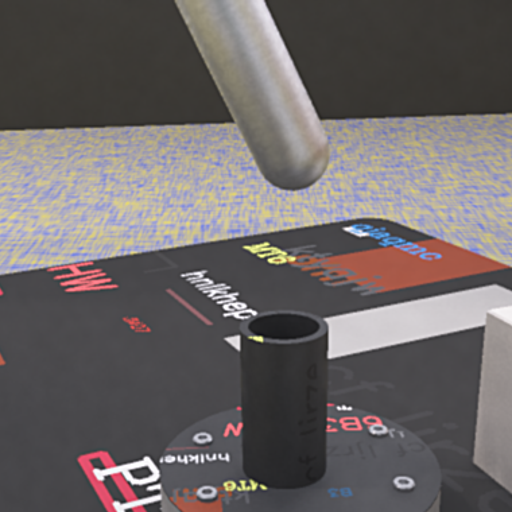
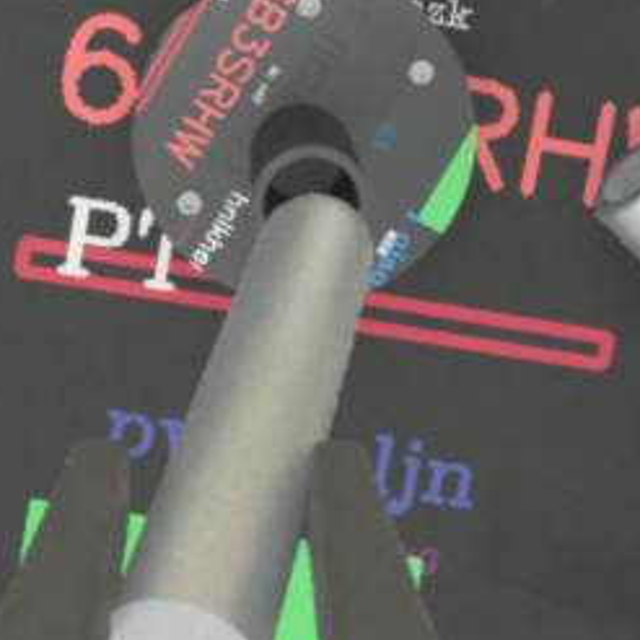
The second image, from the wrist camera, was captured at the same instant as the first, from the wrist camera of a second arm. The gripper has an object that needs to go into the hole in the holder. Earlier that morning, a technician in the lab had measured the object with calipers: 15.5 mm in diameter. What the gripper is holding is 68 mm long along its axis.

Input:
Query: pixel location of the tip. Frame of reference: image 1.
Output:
[308, 185]
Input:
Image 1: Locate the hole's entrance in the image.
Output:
[283, 326]
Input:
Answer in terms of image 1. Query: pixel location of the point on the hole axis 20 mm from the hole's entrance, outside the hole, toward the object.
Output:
[283, 238]
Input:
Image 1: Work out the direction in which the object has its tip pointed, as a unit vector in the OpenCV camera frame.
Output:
[0.47, 0.84, 0.29]
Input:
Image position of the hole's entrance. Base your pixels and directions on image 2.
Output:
[311, 204]
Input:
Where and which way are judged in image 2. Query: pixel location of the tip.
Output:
[326, 219]
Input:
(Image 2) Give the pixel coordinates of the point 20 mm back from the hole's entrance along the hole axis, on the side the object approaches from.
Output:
[319, 241]
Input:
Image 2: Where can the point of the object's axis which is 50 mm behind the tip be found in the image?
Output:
[231, 507]
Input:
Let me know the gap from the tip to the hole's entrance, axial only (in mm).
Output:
30 mm
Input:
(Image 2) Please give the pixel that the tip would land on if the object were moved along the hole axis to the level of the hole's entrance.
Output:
[313, 166]
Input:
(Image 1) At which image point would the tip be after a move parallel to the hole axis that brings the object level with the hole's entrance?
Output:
[307, 320]
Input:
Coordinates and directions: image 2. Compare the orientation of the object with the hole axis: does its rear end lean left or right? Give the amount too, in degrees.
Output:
Left, 15°
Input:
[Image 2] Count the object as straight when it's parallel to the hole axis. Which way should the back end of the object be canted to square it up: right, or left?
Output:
It should be canted right.
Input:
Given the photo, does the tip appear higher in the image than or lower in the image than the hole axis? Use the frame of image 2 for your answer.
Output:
Higher
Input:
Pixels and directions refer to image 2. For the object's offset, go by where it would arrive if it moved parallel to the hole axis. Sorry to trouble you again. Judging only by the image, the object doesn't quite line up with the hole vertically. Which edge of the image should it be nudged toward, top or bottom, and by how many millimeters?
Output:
Bottom, 6 mm
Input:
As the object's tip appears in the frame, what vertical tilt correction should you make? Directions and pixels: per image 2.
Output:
Tip tilted down
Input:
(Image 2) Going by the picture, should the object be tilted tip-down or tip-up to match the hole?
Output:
tip-down
